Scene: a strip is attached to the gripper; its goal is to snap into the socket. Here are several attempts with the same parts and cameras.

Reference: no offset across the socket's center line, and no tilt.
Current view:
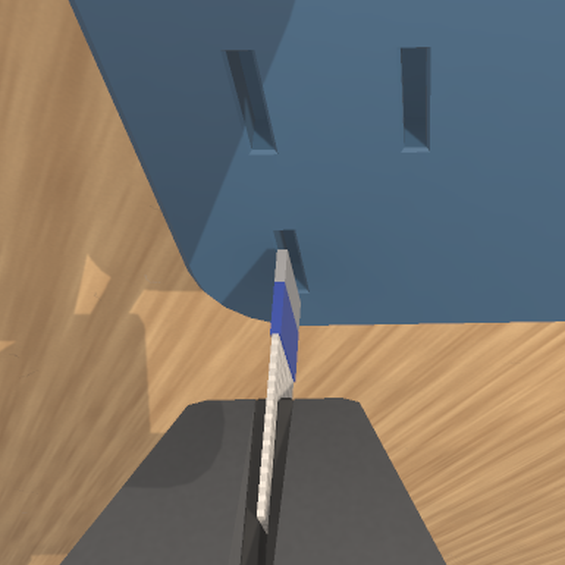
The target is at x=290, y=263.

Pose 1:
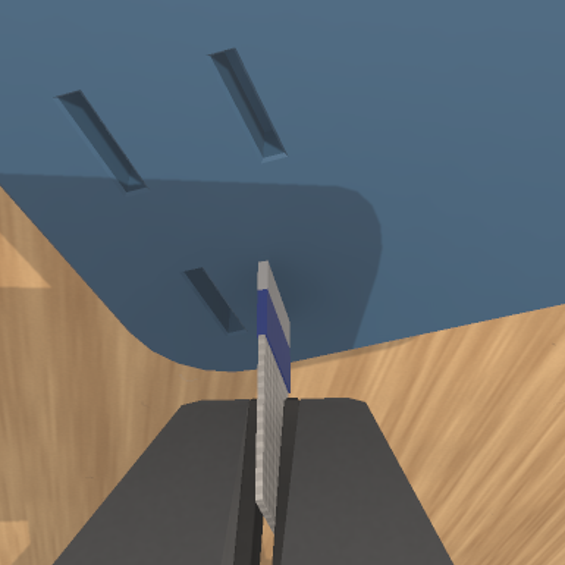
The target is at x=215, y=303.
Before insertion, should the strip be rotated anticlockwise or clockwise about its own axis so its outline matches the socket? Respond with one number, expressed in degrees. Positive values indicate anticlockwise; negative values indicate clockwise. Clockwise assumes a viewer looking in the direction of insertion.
8
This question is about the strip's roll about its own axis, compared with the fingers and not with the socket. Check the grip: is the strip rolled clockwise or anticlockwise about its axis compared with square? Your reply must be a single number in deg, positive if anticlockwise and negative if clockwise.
5
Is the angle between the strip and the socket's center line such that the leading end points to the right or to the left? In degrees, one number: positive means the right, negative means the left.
-1
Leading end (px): x=274, y=293

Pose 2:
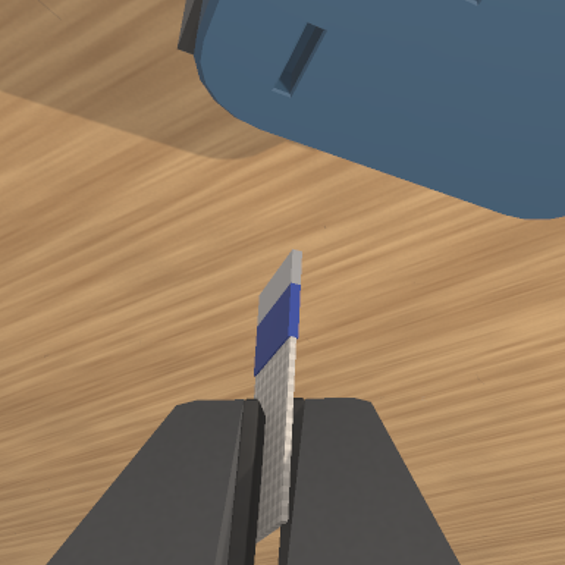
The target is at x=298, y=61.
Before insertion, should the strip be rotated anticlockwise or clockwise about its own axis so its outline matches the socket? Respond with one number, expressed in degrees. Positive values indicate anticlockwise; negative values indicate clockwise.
0
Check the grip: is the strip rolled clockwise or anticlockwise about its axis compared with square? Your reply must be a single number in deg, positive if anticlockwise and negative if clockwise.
-29
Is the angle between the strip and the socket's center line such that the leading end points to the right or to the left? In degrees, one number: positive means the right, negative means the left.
-1
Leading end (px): x=279, y=274

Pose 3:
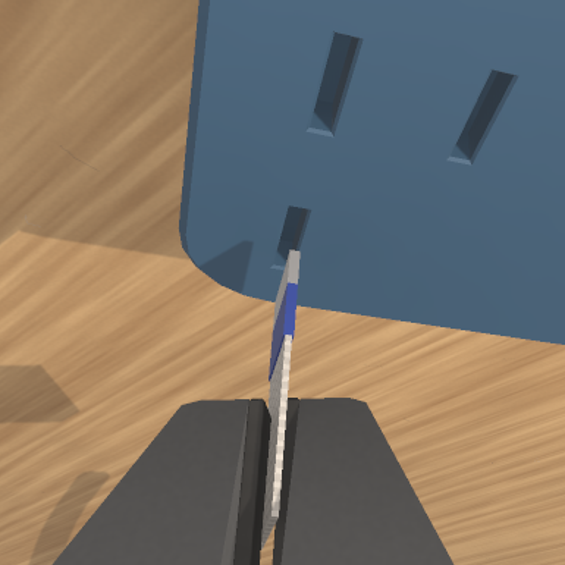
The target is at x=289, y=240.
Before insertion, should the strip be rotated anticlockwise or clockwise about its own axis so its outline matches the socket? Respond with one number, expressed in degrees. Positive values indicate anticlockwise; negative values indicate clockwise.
0
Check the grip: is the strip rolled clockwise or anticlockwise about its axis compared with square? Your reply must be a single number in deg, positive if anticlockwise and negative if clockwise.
-18
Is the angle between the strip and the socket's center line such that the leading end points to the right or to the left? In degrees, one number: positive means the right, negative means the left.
0
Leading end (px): x=287, y=277

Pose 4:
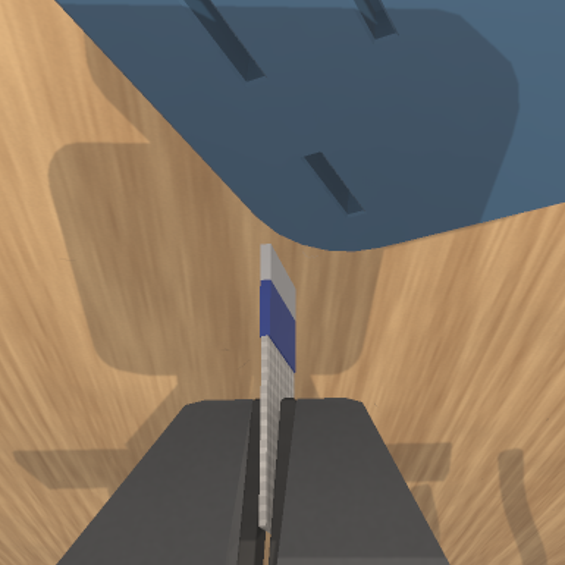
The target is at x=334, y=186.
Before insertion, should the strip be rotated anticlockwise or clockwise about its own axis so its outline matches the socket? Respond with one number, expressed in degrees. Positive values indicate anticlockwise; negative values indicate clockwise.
15
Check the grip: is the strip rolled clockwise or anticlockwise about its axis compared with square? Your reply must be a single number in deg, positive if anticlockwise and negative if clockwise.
6
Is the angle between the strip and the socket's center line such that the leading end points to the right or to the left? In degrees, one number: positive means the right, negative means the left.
-3
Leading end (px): x=279, y=267

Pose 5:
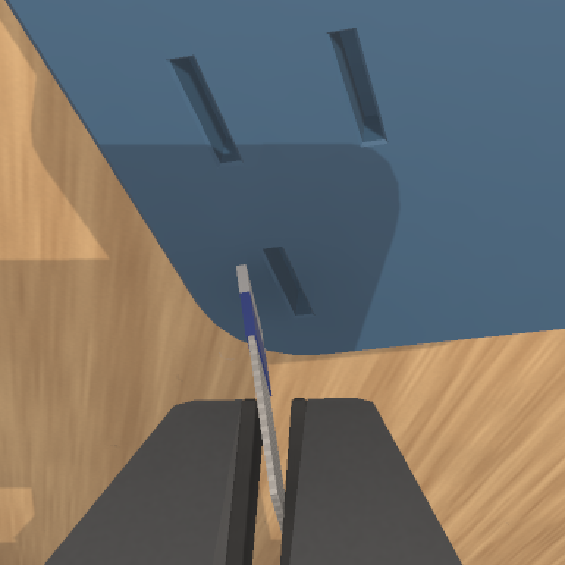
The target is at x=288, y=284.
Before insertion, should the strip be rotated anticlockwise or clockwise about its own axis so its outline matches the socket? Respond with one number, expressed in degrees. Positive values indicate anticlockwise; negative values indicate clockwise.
10
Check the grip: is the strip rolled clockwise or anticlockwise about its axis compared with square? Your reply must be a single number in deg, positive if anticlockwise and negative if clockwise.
0
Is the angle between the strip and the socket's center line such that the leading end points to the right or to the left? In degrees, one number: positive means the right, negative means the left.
-13
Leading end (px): x=249, y=298

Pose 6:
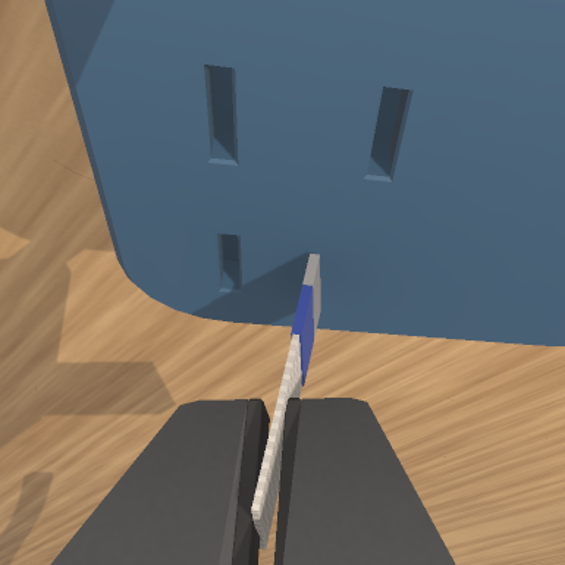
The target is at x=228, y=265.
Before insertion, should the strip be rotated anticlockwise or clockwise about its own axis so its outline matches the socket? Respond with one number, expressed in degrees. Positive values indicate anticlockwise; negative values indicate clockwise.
-5
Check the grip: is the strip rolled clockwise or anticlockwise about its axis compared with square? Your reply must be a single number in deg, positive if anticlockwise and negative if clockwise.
-6
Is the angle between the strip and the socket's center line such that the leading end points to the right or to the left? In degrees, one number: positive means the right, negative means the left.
8
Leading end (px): x=315, y=283

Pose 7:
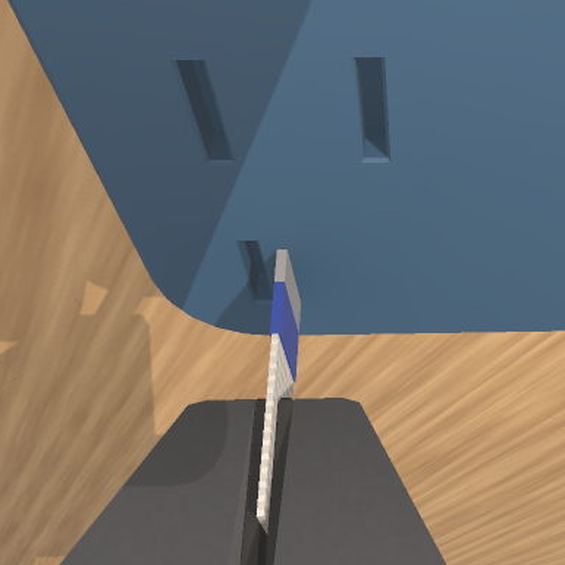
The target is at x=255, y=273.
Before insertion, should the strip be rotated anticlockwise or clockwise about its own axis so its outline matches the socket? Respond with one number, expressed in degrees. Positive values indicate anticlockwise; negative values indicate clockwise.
0
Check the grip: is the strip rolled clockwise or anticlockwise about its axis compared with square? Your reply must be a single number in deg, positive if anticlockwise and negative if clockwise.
0
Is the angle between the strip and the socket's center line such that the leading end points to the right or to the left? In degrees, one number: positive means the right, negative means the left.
0
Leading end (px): x=289, y=277
